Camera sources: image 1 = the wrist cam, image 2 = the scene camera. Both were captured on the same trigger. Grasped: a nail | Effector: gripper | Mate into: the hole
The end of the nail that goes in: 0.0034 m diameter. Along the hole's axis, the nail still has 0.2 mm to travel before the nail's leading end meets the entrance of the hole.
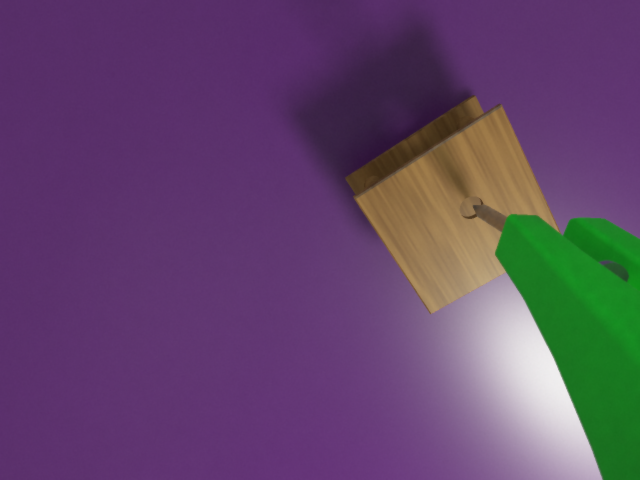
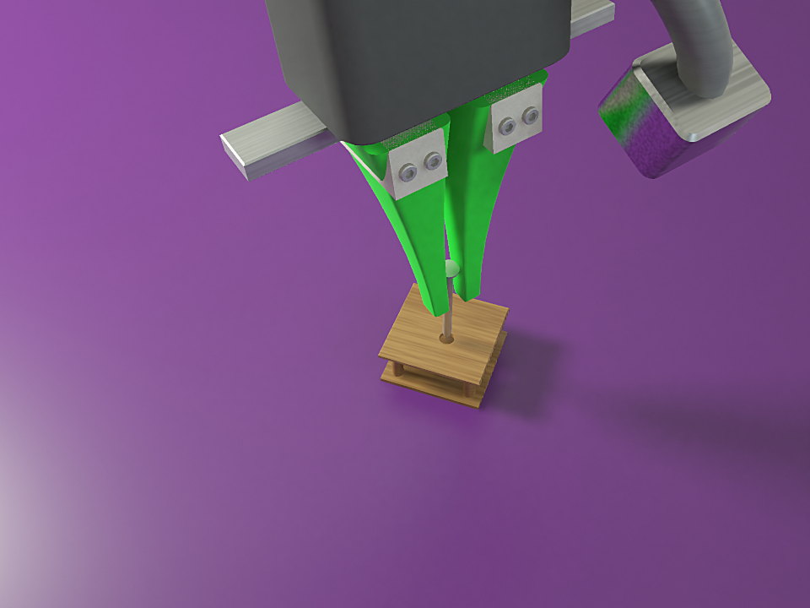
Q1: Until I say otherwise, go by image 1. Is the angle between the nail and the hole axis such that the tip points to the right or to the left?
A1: Left
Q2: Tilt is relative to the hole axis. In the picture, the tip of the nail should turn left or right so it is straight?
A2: right
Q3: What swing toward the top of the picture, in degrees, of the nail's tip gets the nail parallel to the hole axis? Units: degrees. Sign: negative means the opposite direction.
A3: 5
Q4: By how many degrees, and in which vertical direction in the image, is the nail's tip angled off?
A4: 5° down
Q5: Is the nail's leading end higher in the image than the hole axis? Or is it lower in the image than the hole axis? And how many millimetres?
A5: Higher, 1 mm
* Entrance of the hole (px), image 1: (471, 207)
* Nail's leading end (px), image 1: (473, 205)
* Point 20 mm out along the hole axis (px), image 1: (507, 240)
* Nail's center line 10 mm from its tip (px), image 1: (492, 217)
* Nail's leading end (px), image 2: (446, 339)
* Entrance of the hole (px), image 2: (446, 338)
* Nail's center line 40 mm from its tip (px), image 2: (448, 279)
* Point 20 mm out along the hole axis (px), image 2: (447, 305)
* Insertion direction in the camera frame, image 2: [0.03, 0.64, 0.77]
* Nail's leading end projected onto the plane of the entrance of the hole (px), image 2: (446, 339)
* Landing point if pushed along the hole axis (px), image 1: (473, 205)
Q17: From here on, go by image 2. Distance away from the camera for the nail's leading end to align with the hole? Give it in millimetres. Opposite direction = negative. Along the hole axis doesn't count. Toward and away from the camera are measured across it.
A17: 1
